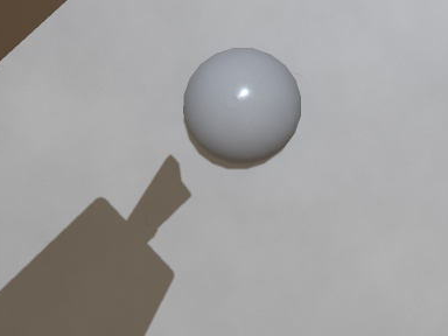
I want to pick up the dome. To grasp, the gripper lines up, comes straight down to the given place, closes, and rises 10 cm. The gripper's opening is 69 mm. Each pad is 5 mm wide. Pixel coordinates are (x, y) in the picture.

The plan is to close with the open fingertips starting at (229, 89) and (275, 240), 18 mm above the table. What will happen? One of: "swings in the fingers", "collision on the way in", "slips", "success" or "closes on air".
collision on the way in
